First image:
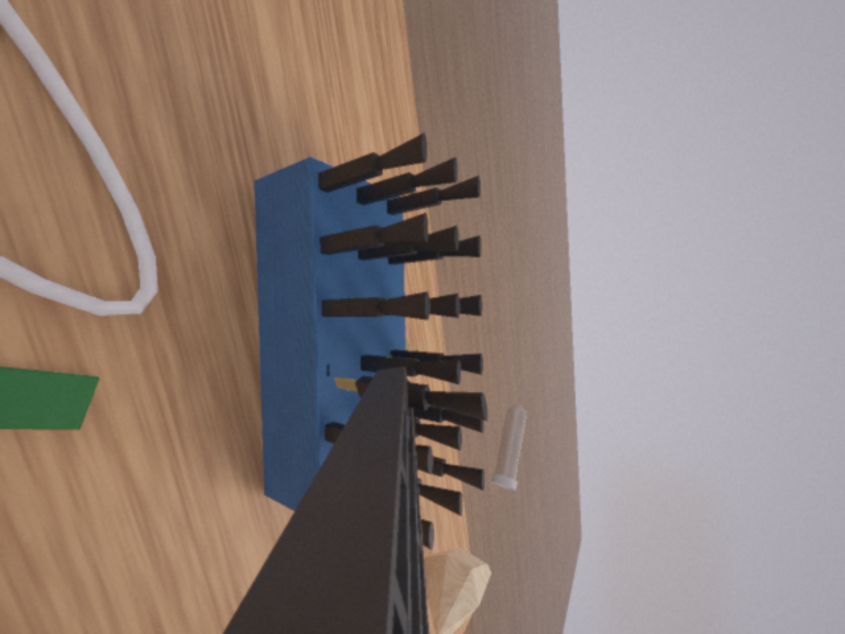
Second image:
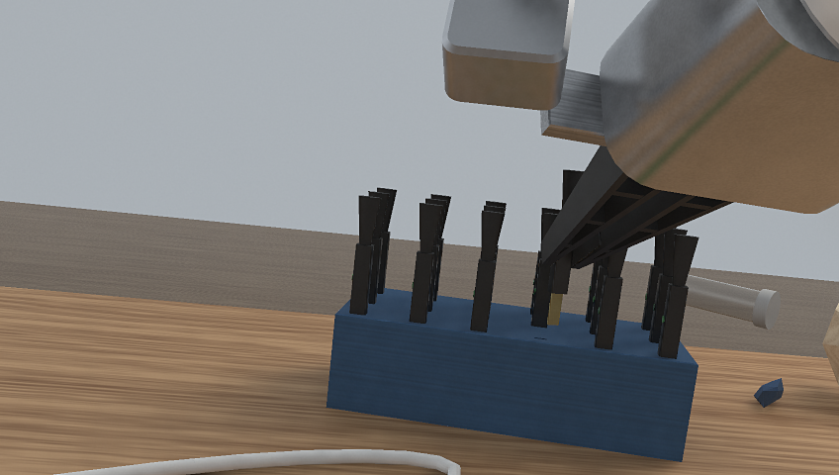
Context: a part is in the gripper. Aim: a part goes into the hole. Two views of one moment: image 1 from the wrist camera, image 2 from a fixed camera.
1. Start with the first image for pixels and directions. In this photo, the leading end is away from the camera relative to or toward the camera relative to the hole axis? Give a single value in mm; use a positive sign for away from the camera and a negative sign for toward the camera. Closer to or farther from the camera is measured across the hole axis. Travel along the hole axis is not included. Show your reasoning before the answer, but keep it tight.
The first image: leading end at (337, 382), hole at (328, 370)
The second image: leading end at (552, 324), hole at (540, 338)
Let g be the gap along the axis, d the offset away from the first image's camera, and s the offset downward in the first image
s ≈ 4.6 mm
In the first image it looks 4.5 mm out along the axis: 0.65 g + 0.76 d - 0.02 s = 4.5
In the second image it looks 6.6 mm out along the axis: 0.97 g + 0.25 d - 0.06 s = 6.6
Solving: g = 7.1 mm, d = 0.0 mm
=> 0.0

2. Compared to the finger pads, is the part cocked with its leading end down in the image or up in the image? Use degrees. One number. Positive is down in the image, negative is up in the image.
4

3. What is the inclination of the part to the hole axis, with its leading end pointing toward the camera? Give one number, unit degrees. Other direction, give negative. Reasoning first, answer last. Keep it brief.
Leading end at (337, 382)
50 mm back along its center line: (438, 399)
If it were straight, that would be at (439, 399)
The difference has a component of 0.7 px toward the camera
At about 1.51 px/mm, that's 0.7 / 1.51 = 0.5 mm
Its tail end leans asin(0.5 / 50) = 1° that way, so its leading end points away from the camera
=> -1

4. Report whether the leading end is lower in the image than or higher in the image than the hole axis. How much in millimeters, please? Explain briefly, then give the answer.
Leading end at (337, 382), hole at (328, 370)
Gap along the axis ≈ 7.2 mm
Pushed straight in, it lands at (325, 380)
Its miss has a component of 10.8 px down in the image
Scale that way ≈ 2.37 px/mm
Offset = 10.8 / 2.37 = 4.6 mm
=> Lower, 4.6 mm

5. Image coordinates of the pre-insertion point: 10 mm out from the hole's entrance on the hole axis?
(344, 372)

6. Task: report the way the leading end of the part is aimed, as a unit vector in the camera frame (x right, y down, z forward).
[-0.82, 0.00, 0.57]

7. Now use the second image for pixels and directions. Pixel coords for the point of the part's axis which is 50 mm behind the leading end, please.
(568, 209)

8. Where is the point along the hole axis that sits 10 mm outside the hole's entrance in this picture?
(543, 316)

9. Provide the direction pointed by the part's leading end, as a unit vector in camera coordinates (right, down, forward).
[-0.11, 0.98, 0.16]

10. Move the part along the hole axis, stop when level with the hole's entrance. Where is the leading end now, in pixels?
(550, 340)

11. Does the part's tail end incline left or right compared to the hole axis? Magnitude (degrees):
0 degrees

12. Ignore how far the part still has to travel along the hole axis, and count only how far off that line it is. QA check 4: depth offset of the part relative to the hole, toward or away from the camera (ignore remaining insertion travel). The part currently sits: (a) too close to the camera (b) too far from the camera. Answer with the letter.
a

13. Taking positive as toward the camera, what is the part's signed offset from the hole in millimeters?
+1.1 mm

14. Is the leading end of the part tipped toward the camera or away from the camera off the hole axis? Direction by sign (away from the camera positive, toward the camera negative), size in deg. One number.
1

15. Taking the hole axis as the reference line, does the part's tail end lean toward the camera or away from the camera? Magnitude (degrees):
Toward, 1 degree
